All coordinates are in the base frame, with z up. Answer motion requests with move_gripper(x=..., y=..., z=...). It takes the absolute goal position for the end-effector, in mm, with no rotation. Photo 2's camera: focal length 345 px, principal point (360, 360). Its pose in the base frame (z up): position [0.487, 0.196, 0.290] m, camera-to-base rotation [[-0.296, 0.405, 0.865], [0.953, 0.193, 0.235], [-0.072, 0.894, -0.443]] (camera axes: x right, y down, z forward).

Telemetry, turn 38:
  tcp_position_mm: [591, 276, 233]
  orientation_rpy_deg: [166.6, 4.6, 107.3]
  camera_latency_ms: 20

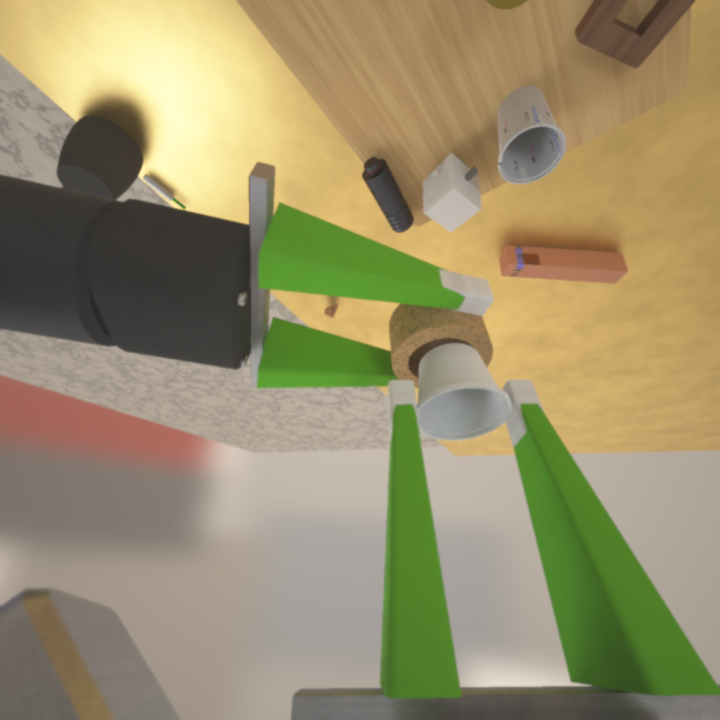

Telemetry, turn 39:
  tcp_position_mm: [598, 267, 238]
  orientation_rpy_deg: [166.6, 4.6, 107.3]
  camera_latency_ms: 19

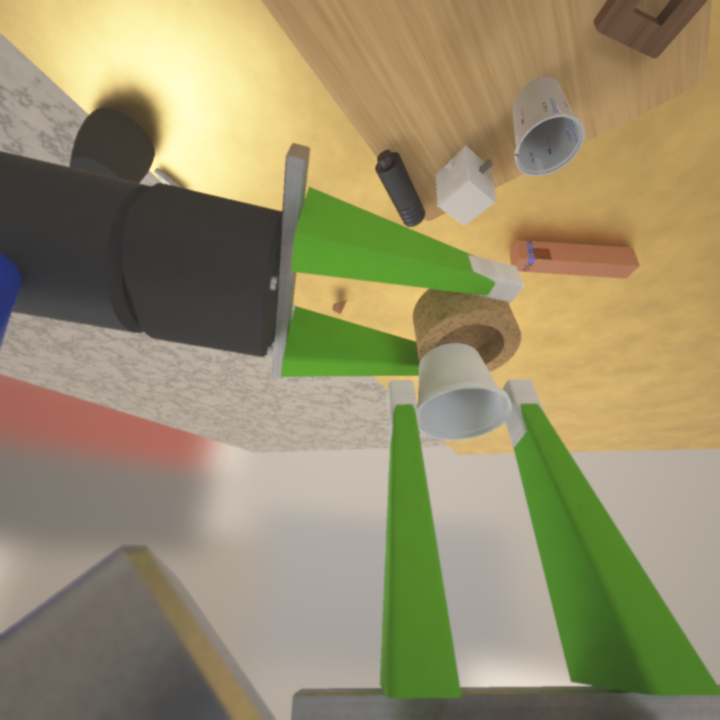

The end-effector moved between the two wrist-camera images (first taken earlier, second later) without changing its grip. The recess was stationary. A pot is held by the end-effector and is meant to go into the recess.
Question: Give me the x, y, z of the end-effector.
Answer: [598, 267, 238]

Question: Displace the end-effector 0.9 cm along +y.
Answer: move_gripper(x=598, y=276, z=238)
